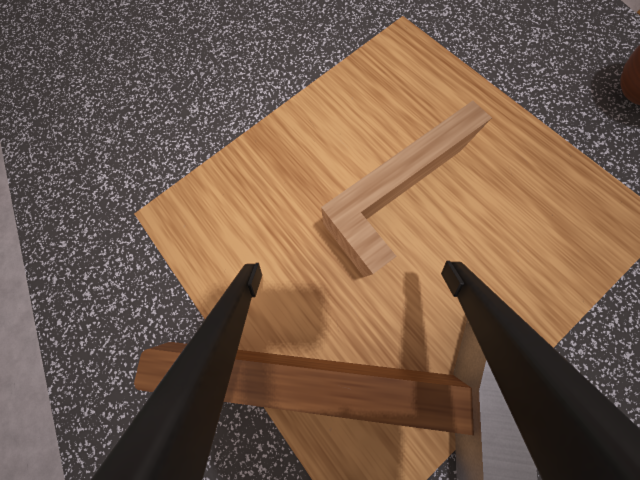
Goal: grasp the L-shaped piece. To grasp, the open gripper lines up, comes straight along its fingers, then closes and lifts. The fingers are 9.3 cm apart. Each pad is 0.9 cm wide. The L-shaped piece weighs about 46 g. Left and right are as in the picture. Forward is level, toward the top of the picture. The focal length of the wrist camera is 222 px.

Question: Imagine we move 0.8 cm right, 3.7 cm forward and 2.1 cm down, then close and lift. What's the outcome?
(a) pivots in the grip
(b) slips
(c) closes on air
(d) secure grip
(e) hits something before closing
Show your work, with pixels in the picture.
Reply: Open fingertips: [286, 213] and [432, 210]
Their height above the table: 1.6 cm
Way in: clear.
The fingers overlap it by 3.2 cm from their tips.
Width at the pads: 3.7 cm
Once gripped, the pads press on it about 15° from head-on.
Weight: about 46 g
Center of mass: [392, 190]
The pads can hold that.
Answer: d
